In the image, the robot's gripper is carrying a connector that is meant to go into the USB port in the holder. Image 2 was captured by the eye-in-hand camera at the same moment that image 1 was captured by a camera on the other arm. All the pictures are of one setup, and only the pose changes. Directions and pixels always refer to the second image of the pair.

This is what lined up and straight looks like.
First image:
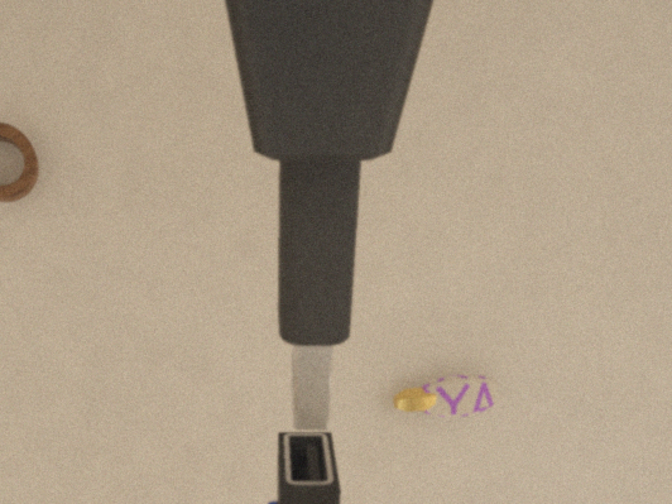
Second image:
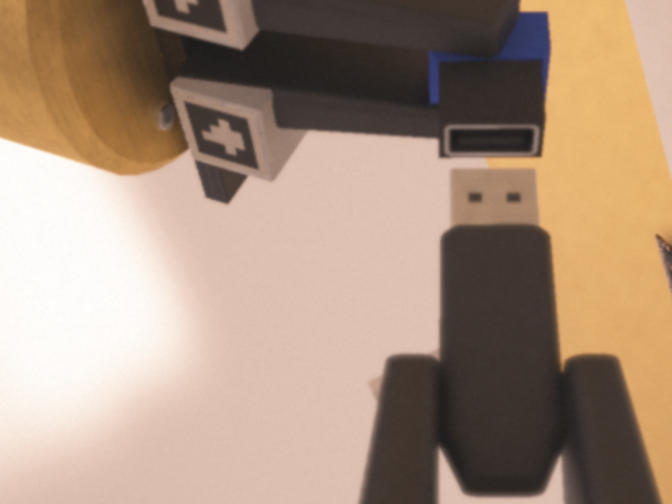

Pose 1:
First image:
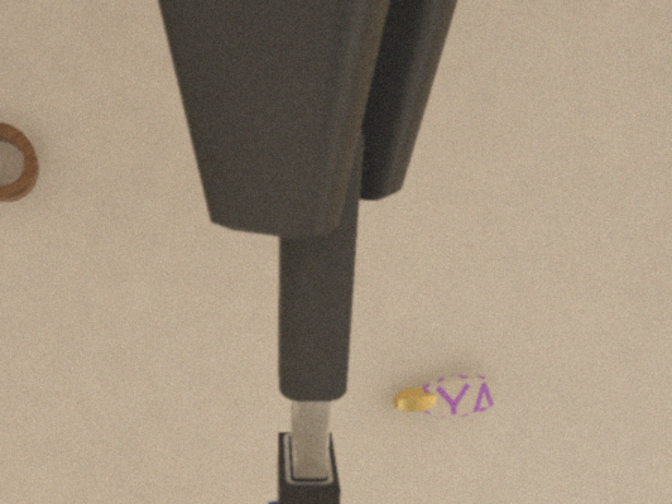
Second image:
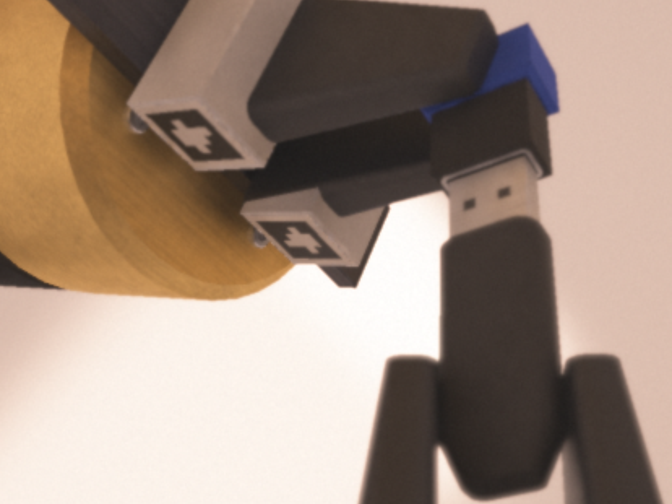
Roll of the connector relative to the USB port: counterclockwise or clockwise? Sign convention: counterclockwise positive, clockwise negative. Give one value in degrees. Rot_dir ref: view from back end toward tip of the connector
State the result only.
0
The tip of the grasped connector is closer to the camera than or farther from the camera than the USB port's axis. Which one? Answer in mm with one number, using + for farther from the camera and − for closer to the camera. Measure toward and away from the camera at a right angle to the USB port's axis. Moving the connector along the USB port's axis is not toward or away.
0.0
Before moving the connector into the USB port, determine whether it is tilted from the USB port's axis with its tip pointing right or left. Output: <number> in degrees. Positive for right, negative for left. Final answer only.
0
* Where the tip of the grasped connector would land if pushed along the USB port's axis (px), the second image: x=492, y=177
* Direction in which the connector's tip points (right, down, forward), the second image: [0.01, -0.81, 0.59]
